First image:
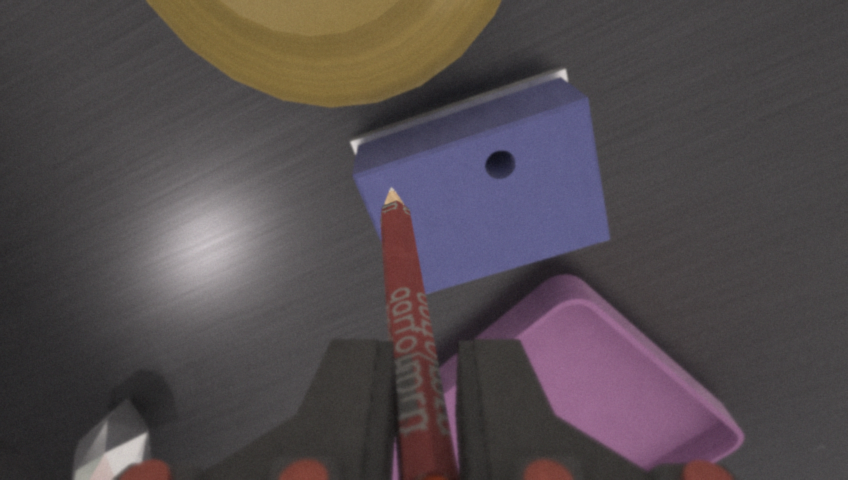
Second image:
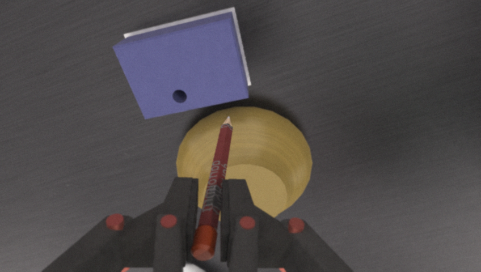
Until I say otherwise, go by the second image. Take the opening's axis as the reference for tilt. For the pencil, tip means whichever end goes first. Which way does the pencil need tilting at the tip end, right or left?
Left
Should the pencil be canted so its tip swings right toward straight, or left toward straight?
Left
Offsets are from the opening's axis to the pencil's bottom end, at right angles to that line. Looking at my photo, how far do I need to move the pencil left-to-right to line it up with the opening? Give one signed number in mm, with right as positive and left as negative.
-31.5 mm
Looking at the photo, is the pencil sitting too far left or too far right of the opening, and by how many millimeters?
Too far right, 31.5 mm
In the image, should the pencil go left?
Yes
